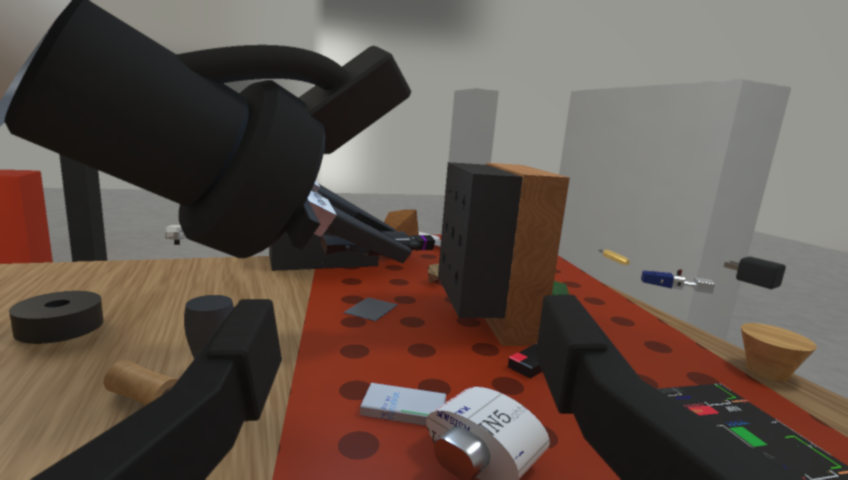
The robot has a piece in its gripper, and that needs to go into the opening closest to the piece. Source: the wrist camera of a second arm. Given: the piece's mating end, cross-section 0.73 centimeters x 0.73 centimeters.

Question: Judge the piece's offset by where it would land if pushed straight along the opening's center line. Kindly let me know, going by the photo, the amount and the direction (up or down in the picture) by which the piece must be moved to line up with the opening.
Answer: Up, 1.4 mm

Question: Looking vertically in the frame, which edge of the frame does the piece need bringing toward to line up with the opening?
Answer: The top edge

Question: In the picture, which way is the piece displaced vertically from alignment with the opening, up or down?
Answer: Down

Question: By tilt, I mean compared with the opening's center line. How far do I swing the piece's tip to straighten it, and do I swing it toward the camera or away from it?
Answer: 20°, toward the camera

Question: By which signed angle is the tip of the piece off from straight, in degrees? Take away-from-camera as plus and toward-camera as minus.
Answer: +20°

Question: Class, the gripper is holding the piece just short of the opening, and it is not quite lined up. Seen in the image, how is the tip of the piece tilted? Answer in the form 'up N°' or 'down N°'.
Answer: up 3°
